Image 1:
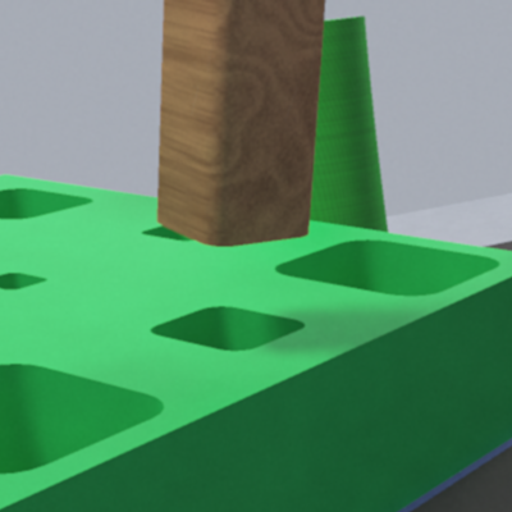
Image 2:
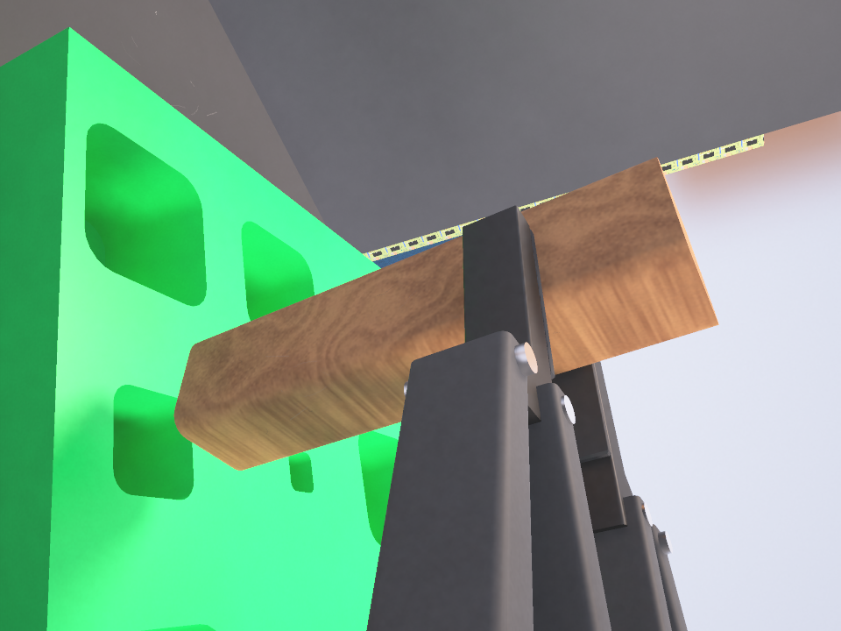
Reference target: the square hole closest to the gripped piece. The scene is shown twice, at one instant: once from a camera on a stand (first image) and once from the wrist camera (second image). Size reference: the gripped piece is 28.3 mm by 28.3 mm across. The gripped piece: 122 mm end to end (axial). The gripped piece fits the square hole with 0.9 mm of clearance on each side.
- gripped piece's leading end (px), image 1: (232, 226)
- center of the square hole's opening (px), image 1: (227, 327)
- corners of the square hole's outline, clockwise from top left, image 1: (139, 331), (216, 303), (315, 323), (240, 354)
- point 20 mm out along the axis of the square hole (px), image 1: (227, 245)
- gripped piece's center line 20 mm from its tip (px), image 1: (236, 140)
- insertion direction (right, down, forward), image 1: [0.01, 0.94, 0.33]
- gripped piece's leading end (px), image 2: (220, 406)
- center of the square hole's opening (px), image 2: (155, 443)
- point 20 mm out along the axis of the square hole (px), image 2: (213, 424)
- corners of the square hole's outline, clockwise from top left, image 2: (113, 380), (190, 401), (194, 501), (113, 493)
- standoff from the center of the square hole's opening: 25.5 mm
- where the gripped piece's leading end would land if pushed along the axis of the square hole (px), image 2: (145, 430)
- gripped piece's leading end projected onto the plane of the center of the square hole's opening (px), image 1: (232, 333)
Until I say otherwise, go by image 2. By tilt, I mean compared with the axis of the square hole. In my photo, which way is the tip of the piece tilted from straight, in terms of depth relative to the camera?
Away from the camera
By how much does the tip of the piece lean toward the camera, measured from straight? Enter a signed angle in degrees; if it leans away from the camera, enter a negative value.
-4°
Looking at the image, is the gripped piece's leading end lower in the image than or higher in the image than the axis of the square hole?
higher
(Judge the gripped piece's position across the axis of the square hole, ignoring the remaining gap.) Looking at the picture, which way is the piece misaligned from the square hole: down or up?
Up
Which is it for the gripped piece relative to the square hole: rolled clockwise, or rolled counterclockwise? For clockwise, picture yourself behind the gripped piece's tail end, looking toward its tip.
clockwise
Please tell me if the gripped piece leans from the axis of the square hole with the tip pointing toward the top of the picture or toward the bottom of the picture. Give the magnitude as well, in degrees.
1° down
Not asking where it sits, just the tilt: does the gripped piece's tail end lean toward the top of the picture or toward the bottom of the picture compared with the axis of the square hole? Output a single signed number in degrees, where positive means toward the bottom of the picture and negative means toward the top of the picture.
-1
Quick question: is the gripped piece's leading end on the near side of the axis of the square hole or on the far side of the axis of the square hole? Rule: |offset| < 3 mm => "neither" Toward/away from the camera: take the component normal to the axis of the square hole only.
neither
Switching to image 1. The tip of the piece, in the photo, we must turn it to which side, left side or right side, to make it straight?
right
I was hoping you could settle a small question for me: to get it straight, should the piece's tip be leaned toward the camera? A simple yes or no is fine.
Yes
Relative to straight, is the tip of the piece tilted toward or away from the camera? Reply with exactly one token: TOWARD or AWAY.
AWAY
